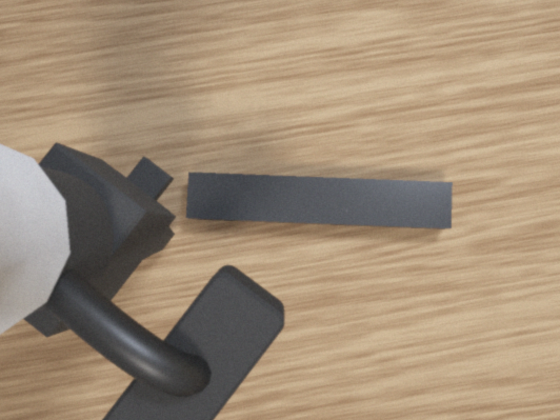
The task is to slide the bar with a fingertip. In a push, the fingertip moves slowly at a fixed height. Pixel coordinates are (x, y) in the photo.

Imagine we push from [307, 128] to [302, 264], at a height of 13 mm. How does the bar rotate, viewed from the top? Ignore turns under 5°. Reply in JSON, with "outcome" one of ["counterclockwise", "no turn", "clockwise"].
{"outcome": "counterclockwise"}
